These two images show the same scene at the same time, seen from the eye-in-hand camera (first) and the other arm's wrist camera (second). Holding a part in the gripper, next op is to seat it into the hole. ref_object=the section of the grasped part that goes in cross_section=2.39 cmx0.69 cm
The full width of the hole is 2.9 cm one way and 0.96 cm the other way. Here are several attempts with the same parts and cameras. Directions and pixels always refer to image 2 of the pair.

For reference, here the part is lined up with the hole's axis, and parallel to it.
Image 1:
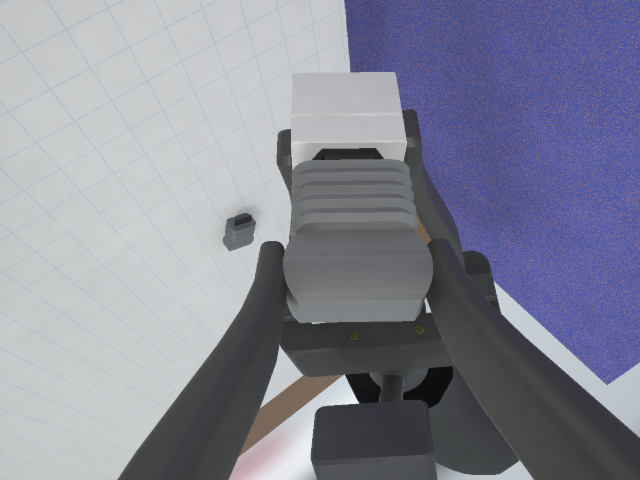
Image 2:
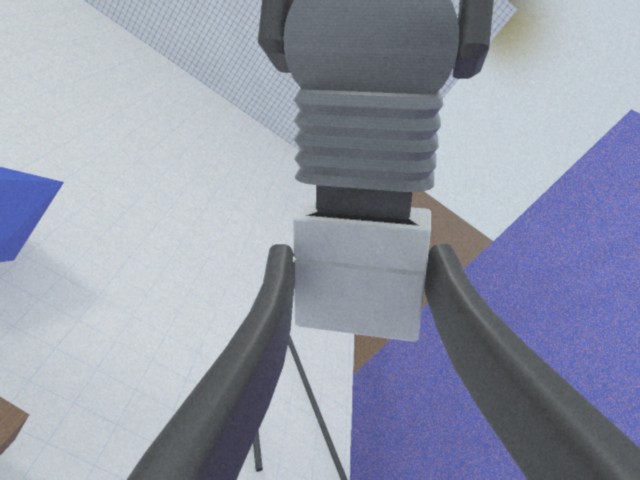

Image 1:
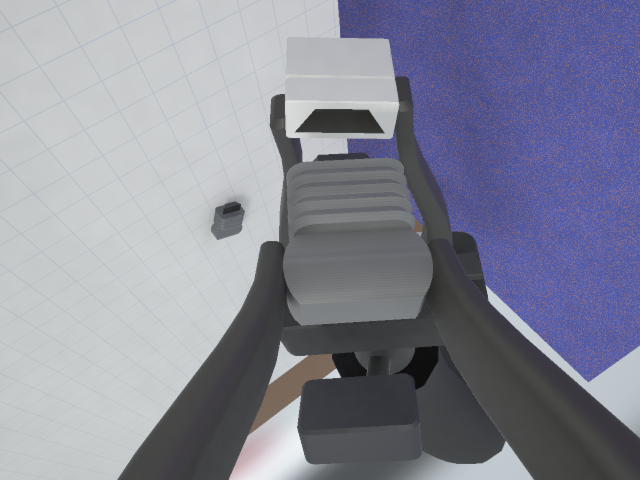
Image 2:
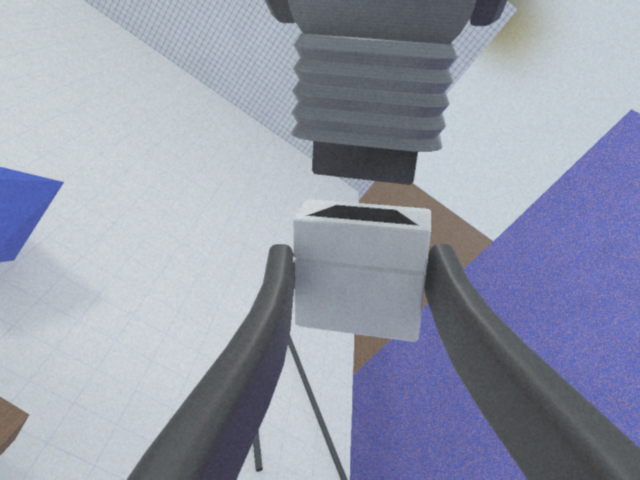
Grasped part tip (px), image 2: (363,175)
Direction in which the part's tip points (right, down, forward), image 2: [-0.06, 0.90, 0.44]

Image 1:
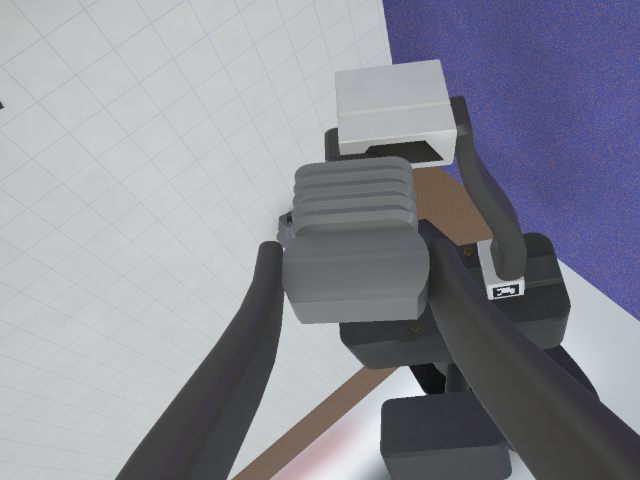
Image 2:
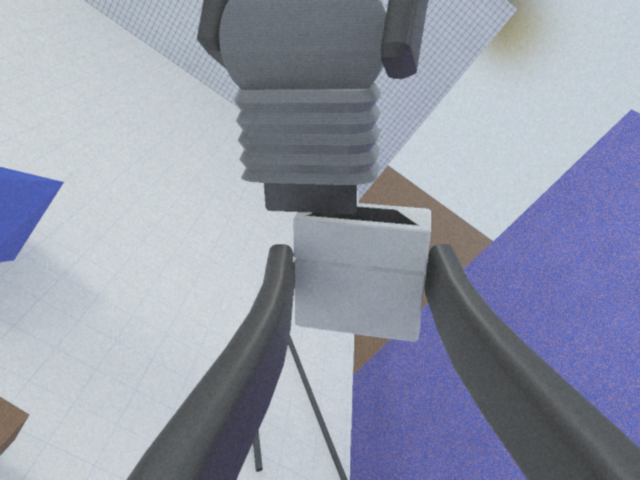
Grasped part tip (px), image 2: (313,208)
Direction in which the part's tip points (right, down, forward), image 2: [0.03, 0.92, 0.40]
